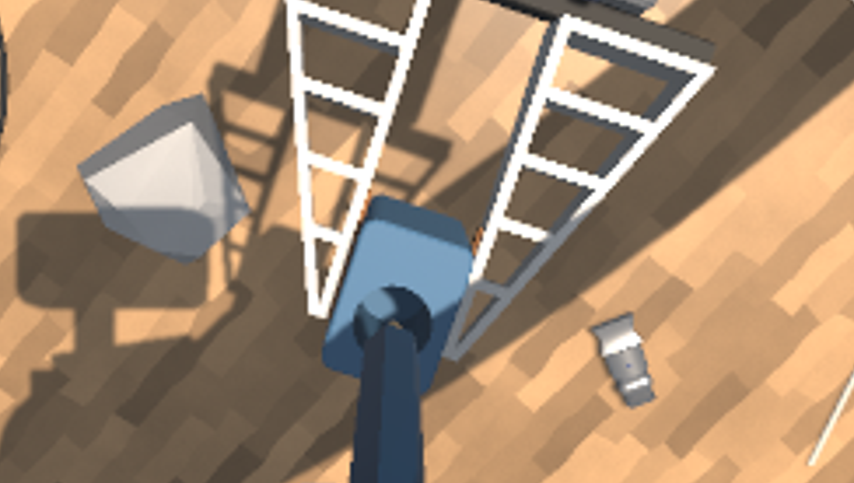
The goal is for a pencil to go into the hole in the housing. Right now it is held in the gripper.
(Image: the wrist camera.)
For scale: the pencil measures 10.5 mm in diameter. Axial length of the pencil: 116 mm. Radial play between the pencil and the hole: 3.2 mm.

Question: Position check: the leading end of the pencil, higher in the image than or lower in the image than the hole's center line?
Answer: higher
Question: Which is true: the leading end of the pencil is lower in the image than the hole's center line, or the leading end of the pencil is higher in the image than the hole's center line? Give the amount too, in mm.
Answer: 3.2 mm higher
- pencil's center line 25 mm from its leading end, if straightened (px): [391, 357]
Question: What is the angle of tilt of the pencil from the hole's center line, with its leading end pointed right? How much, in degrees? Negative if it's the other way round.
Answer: 0
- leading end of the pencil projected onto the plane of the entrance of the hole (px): [393, 310]
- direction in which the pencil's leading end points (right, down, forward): [0.01, -0.29, 0.96]
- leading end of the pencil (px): [392, 322]
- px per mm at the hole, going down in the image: 4.6
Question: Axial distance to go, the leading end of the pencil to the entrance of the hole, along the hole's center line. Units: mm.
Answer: Unclear when looking along the axis: probably 0 to 20 mm. A side view would settle it.
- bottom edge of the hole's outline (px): [392, 363]
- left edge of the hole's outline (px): [352, 324]
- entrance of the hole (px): [392, 325]
